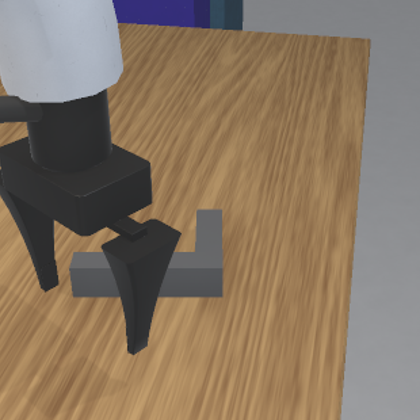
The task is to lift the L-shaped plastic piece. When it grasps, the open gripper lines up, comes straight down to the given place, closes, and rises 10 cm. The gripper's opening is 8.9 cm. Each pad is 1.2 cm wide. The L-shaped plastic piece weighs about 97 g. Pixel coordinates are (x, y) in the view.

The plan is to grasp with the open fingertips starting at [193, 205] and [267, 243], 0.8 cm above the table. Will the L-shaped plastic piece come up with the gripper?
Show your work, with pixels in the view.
Way in: clear.
Between the pads: nothing. They close 0.3 cm to the side of it.
Answer: No
